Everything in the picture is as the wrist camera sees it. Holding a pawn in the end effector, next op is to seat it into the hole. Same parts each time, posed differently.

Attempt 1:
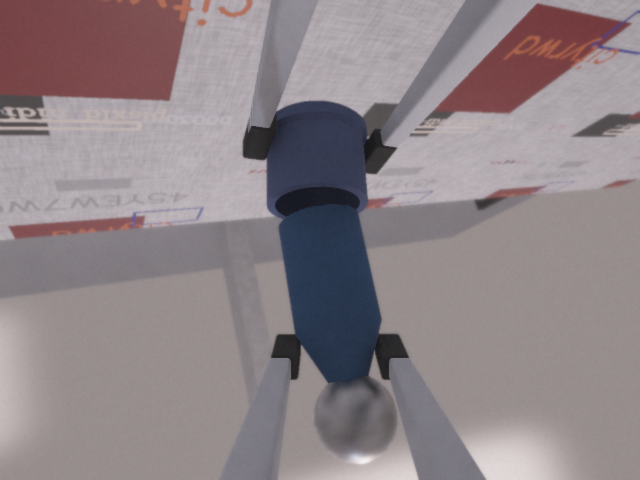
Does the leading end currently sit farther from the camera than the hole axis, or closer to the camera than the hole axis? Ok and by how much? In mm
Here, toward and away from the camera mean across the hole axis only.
Farther, 6.4 mm
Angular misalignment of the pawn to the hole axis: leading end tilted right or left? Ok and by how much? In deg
Left, 8°
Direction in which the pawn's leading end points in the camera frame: [-0.17, -0.93, 0.32]

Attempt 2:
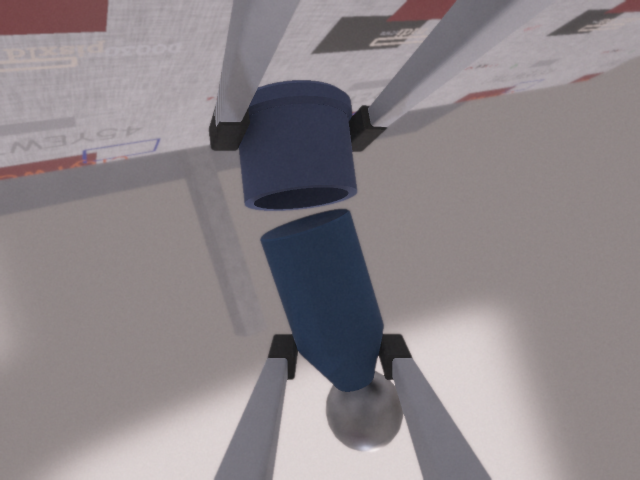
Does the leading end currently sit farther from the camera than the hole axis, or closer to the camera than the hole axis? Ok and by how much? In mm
0.0 mm
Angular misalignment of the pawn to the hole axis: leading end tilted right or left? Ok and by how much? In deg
Left, 11°
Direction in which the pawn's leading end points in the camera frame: [-0.30, -0.94, -0.20]

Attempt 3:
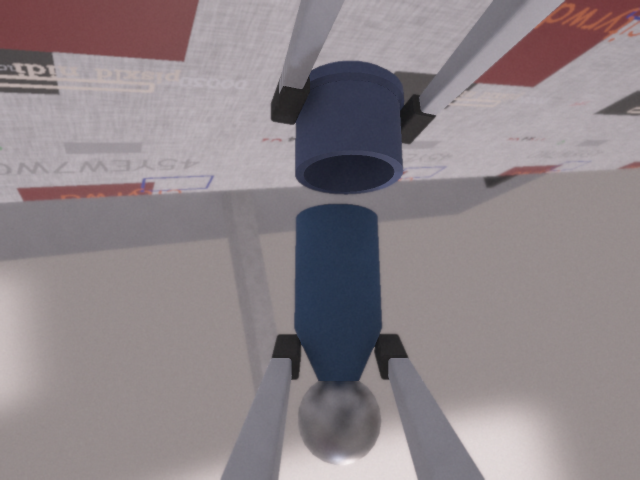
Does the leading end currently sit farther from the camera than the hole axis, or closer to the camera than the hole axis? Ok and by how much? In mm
Farther, 14.8 mm
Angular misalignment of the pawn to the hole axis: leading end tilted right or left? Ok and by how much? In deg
0°
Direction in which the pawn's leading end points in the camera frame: [0.00, -0.96, 0.29]
